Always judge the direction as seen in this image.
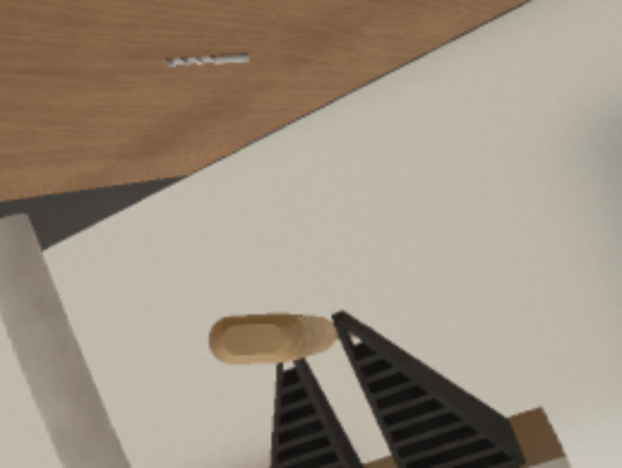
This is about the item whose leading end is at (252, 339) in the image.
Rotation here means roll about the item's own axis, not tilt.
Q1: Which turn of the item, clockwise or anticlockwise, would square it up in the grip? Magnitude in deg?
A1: 18° anticlockwise

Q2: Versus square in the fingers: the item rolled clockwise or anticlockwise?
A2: Clockwise
